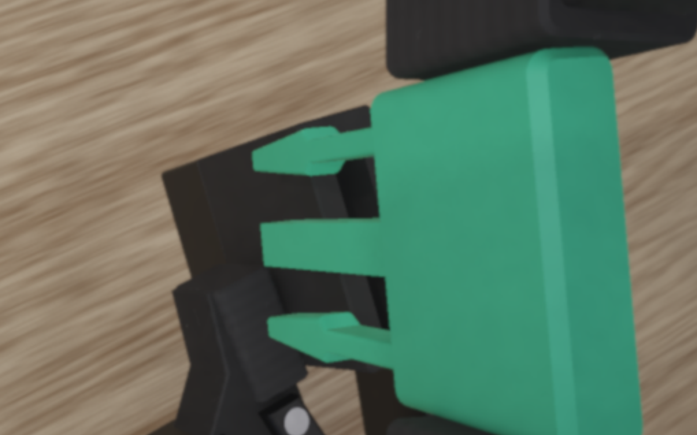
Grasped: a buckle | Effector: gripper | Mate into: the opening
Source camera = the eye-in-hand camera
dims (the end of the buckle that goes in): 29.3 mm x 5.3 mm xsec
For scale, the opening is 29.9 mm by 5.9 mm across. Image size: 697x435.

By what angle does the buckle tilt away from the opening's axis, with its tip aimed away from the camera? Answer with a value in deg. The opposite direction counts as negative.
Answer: 6

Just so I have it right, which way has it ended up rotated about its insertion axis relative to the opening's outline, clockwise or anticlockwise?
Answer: Clockwise

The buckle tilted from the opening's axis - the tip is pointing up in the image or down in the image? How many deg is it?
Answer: up, 5°

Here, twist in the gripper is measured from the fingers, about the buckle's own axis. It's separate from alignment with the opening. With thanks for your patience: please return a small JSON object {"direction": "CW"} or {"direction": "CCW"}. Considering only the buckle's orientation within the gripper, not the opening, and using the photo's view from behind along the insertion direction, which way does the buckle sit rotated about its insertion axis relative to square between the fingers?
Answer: {"direction": "CCW"}

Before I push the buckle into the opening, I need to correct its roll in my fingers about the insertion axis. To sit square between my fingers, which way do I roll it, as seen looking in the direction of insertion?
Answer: Clockwise

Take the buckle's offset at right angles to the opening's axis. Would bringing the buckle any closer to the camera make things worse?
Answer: Yes

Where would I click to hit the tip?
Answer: (277, 242)

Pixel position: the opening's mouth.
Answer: (371, 236)

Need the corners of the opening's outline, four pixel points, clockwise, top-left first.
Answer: (326, 144), (357, 135), (415, 326), (384, 338)

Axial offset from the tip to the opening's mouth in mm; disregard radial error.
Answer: 1.5 mm

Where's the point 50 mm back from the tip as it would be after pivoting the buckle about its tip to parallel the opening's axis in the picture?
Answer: (627, 195)

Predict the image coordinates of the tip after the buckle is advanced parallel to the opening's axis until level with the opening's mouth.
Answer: (271, 243)
